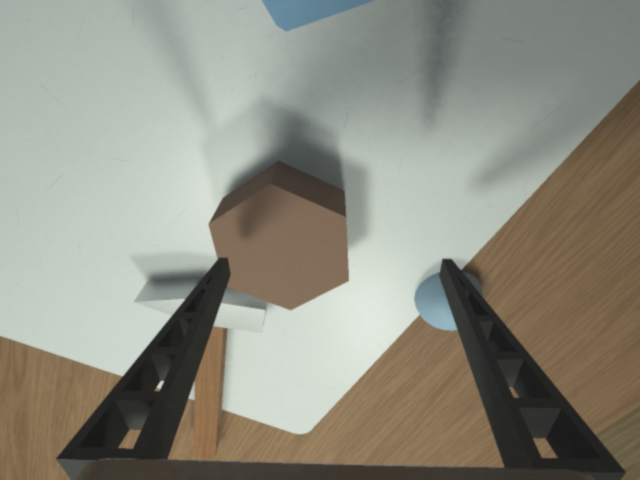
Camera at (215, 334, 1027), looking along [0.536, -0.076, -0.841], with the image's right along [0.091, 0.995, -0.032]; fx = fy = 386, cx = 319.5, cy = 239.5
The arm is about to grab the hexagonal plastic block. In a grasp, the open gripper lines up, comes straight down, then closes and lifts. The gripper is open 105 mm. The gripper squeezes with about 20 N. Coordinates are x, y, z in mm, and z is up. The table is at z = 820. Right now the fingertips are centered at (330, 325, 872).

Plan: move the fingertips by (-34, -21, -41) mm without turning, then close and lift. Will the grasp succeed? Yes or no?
No
